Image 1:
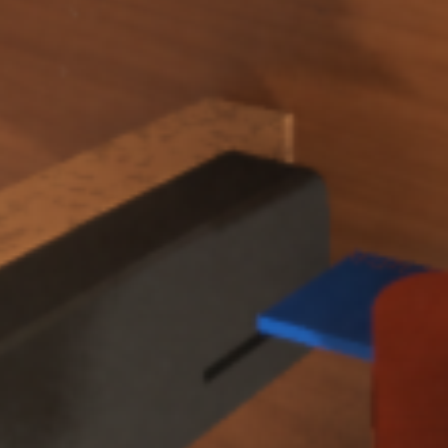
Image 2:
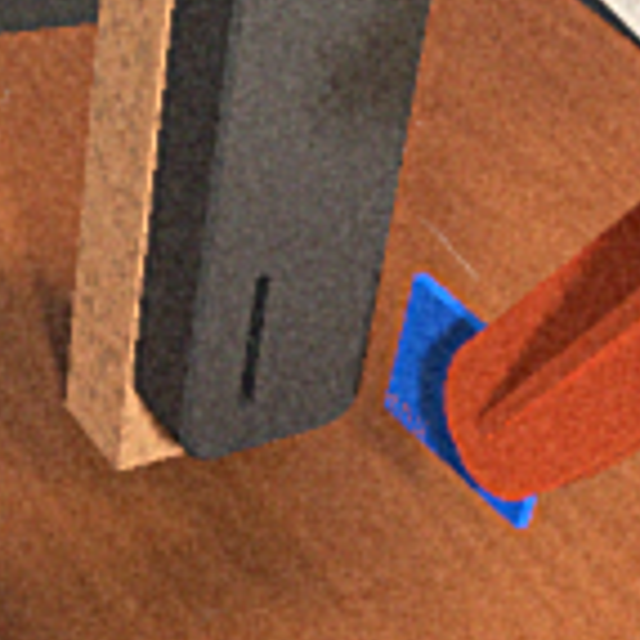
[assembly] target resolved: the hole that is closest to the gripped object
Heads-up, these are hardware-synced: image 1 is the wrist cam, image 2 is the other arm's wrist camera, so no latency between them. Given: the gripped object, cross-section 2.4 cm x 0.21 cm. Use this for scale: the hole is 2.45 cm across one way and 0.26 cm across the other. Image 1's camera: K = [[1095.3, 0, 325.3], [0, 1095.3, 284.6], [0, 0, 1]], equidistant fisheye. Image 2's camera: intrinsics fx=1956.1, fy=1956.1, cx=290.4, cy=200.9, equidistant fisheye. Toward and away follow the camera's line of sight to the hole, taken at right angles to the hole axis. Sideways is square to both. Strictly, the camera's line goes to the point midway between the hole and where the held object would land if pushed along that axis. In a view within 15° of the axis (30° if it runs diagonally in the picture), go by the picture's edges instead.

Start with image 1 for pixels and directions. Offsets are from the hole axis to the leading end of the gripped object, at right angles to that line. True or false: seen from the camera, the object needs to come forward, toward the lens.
False
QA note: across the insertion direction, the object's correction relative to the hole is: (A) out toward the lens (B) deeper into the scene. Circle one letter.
B
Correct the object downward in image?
Yes
